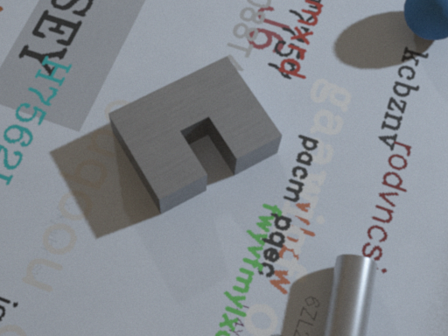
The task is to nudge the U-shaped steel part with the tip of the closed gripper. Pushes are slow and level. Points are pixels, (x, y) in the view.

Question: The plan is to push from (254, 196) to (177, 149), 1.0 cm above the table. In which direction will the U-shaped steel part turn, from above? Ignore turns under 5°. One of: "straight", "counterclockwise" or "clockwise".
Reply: clockwise
